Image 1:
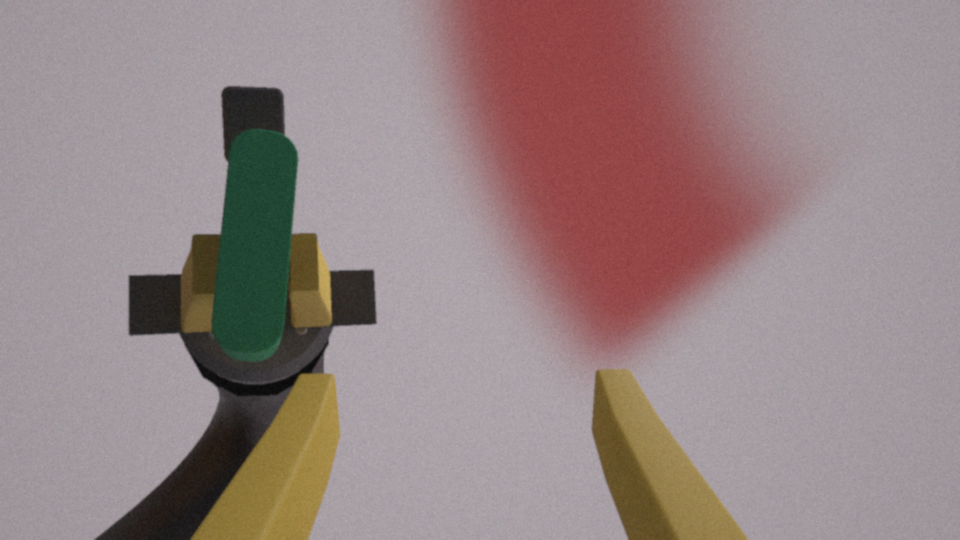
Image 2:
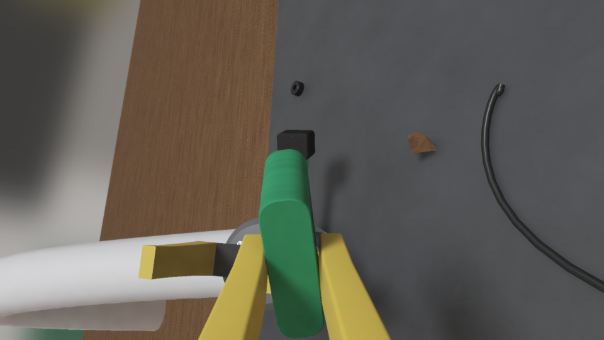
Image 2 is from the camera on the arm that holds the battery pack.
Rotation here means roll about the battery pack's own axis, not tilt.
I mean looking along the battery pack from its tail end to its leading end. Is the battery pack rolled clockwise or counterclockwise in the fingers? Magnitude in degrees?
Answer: Counterclockwise, 6°
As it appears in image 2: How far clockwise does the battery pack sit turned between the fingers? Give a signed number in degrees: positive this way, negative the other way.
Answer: -6
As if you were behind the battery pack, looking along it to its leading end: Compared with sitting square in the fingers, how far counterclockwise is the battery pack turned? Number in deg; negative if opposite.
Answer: 6
